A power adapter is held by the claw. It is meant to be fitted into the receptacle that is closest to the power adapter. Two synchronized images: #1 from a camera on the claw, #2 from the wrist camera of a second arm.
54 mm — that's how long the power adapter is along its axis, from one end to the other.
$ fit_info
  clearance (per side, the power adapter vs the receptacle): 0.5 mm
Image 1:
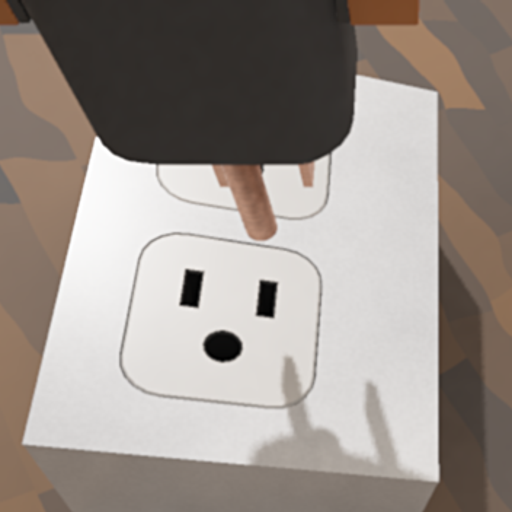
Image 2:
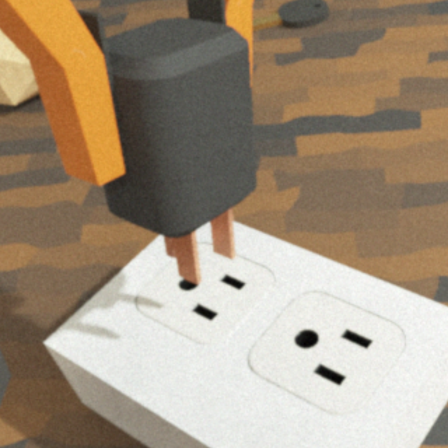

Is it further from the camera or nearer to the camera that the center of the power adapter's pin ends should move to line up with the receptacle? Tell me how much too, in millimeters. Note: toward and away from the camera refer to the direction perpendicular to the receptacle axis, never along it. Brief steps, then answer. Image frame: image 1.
Image 1: lower end at (266, 199), receptacle at (226, 317)
Image 2: lower end at (192, 261), receptacle at (204, 289)
Let g be the gap along the axis, d the offset away from image 1's camera, and s the offset to the right in image 1
s ≈ 7.2 mm
In image 1 it looks 17.0 mm out along the axis: 0.6 g + 0.8 d - 0.04 s = 17.0
In image 2 it looks 7.7 mm out along the axis: 0.7 g - 0.5 d - 0.51 s = 7.7
Solving: g = 20.6 mm, d = 6.1 mm
=> 6.1 mm nearer
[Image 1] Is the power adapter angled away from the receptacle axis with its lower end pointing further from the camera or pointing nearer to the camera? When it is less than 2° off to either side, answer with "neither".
neither
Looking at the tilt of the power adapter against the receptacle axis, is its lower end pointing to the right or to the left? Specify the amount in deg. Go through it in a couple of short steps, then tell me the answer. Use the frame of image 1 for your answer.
Lower end at (266, 199)
20 mm back along its center line: (226, 74)
If it were straight, that would be at (263, 73)
The difference has a component of 37.8 px to the left
At about 8.41 px/mm, that's 37.8 / 8.41 = 4.5 mm
Its top leans asin(4.5 / 20) = 13° that way, so its lower end points to the right
=> 13° right
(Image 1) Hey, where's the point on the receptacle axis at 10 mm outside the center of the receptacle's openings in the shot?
(222, 278)
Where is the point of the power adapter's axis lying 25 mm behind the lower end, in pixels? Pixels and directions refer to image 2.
(180, 169)
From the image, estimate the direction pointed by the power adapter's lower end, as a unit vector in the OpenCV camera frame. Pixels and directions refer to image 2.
[0.04, 0.80, 0.60]
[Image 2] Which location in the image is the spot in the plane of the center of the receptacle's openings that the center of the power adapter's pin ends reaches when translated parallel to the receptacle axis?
(209, 314)
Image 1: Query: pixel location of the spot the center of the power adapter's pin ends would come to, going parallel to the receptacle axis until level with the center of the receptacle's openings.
(267, 289)
